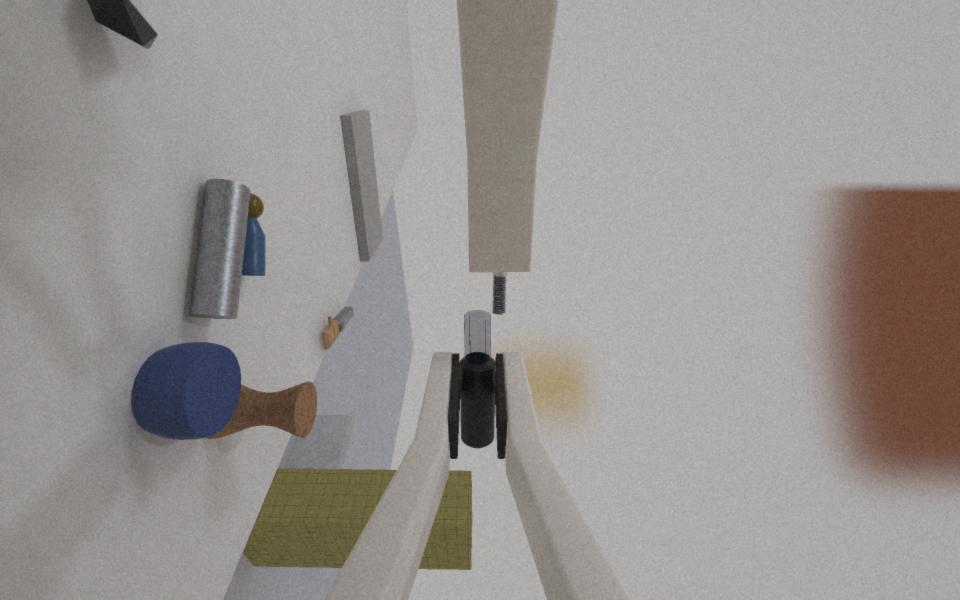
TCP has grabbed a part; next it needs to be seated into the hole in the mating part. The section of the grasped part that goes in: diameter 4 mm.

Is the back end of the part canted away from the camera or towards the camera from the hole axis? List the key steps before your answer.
Tip at (498, 313)
10 mm back along its center line: (499, 278)
If it were straight, that would be at (499, 279)
The difference has a component of 2.0 px away from the camera
At about 1.19 px/mm, that's 2.0 / 1.19 = 1.7 mm
Its back end leans asin(1.7 / 10) = 10° that way, so its tip points towards the camera
=> away

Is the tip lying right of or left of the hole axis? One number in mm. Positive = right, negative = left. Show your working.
Tip at (498, 313), hole at (477, 315)
Gap along the axis ≈ 1.2 mm
Pushed straight in, it lands at (498, 317)
Its miss has a component of 21.3 px right
Scale that way ≈ 3.5 px/mm
Offset = 21.3 / 3.5 = 6.1 mm
=> 6.1

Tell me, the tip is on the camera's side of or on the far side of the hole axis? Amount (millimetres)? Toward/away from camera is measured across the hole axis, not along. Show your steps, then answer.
Tip at (498, 313), hole at (477, 315)
Gap along the axis ≈ 1.2 mm
Pushed straight in, it lands at (498, 317)
Its miss has a component of 1.4 px towards the camera
Scale that way ≈ 1.43 px/mm
Offset = 1.4 / 1.43 = 1.0 mm
=> 1.0 mm to the camera's side

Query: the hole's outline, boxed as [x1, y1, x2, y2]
[469, 312, 485, 318]

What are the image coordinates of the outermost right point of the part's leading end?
(506, 313)

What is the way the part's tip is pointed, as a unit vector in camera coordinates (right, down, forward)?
[-0.01, 0.98, 0.20]
